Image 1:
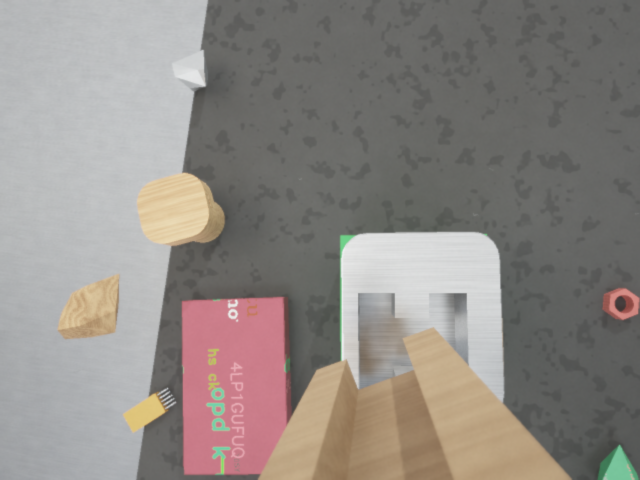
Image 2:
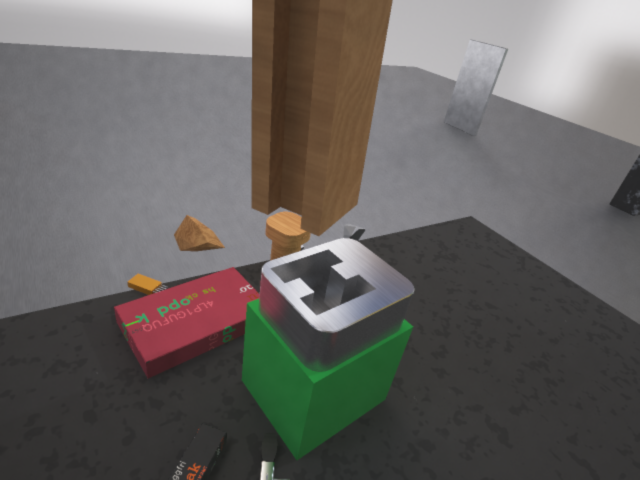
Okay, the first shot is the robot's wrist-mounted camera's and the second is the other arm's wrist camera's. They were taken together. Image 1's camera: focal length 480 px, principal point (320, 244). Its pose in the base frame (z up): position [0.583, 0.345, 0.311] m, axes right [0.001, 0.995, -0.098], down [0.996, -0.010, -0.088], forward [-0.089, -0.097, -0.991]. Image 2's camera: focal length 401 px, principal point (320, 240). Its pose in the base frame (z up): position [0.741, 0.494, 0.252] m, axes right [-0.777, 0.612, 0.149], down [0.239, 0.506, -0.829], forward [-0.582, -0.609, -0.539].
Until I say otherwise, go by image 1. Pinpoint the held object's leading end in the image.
(397, 408)

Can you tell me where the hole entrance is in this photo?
(412, 347)

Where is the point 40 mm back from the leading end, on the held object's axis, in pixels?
(405, 460)

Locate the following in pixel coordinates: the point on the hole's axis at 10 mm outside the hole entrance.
(415, 350)

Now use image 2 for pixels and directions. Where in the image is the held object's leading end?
(306, 206)

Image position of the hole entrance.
(323, 278)

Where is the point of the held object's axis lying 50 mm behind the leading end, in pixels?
(315, 109)

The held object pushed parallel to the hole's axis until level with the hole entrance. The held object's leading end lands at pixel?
(295, 276)

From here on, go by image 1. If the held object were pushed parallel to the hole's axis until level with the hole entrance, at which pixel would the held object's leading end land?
(390, 380)

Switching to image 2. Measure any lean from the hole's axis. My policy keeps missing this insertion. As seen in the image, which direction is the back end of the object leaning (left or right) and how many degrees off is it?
Left, 2.8 degrees

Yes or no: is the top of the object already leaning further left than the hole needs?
yes

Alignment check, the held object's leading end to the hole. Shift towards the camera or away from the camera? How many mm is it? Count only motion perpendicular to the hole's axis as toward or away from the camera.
away, 2.3 mm

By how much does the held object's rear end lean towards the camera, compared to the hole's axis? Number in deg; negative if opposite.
1.4

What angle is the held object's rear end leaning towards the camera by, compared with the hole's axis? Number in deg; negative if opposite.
1.4

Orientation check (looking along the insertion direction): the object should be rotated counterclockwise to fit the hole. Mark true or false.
False

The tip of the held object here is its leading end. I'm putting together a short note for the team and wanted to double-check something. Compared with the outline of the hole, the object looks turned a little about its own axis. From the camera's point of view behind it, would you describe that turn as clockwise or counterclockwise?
Counterclockwise

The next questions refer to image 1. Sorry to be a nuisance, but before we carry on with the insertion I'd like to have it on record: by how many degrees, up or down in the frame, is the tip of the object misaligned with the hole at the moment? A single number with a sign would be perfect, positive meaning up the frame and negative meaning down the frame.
+3.0°

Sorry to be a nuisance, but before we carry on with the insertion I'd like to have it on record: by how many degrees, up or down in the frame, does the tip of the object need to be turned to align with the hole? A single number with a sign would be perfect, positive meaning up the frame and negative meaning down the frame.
-3.0°
